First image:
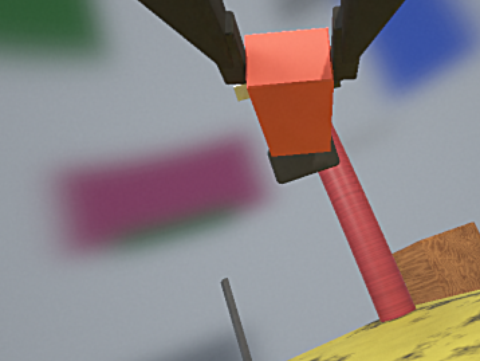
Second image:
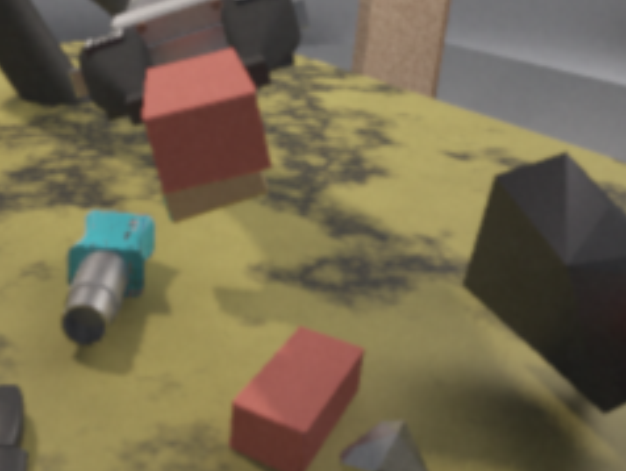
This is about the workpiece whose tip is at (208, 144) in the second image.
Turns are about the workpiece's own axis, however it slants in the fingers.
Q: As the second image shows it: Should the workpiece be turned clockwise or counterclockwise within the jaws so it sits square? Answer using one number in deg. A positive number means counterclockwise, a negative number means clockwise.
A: 3.1
